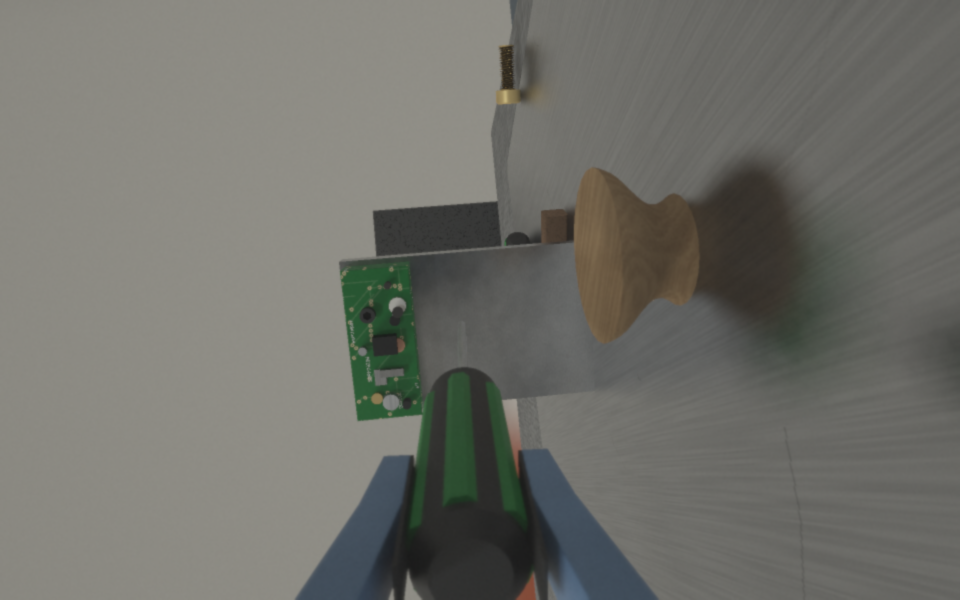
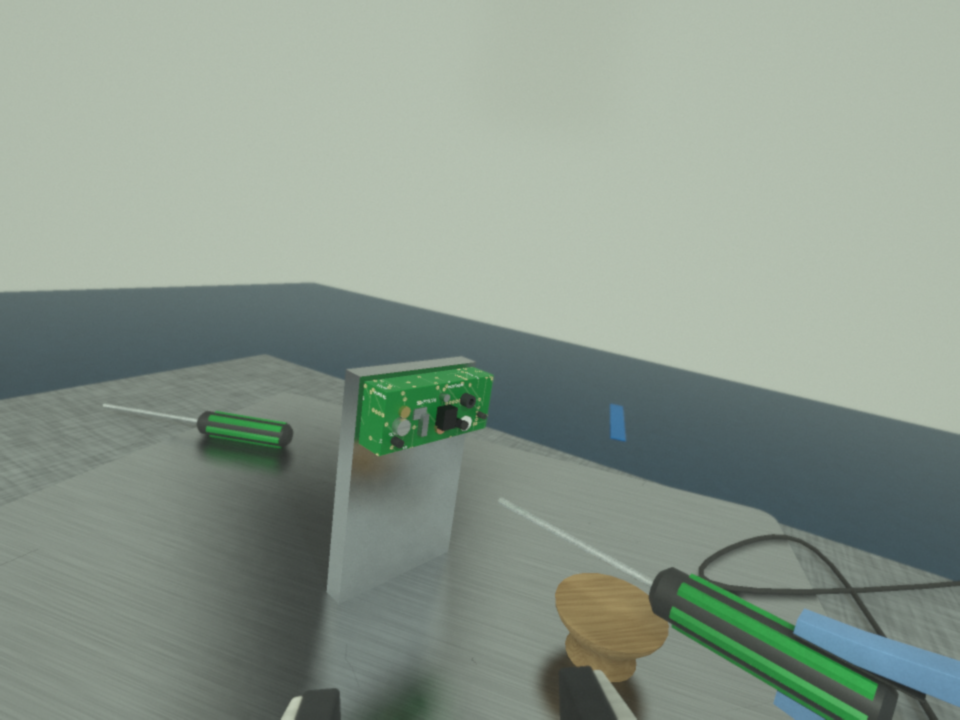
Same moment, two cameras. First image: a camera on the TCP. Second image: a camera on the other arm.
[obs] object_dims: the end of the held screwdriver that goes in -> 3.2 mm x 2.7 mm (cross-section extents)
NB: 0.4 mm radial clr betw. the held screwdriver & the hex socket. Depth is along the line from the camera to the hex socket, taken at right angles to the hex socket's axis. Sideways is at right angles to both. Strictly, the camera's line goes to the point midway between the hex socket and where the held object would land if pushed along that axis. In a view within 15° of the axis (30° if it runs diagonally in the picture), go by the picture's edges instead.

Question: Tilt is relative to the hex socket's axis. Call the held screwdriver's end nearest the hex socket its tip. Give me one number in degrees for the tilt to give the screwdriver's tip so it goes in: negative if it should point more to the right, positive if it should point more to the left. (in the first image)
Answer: +2°
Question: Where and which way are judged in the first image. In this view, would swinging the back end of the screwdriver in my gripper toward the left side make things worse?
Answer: Yes
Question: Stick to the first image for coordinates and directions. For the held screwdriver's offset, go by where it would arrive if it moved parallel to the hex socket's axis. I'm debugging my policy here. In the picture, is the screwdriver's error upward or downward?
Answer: Upward
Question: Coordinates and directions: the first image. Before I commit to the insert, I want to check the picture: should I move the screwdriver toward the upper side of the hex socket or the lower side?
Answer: Move it toward the lower side in the picture.
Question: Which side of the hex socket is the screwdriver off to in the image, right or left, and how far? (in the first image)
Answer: Right, 40.1 mm
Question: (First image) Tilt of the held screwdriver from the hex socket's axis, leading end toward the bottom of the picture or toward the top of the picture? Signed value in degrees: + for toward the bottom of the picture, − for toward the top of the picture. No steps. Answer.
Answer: -1
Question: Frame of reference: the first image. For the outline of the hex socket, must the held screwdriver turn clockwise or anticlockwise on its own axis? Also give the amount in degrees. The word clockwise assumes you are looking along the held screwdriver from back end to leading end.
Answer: Unclear from this view: somewhere between 11 deg clockwise and 22 deg anticlockwise. A closer look or another angle would help.
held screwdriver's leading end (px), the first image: [461, 324]
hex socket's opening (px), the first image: [367, 316]
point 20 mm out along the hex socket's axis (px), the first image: [361, 326]
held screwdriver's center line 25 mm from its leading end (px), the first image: [462, 340]
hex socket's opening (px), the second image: [471, 402]
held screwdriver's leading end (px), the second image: [499, 500]
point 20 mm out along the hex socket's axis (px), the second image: [501, 415]
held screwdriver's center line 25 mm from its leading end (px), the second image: [541, 522]
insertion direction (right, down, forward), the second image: [-0.72, -0.27, 0.64]
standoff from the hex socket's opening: 28.0 mm
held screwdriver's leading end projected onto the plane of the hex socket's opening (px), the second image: [458, 476]
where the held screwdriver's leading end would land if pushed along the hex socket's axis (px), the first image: [458, 310]
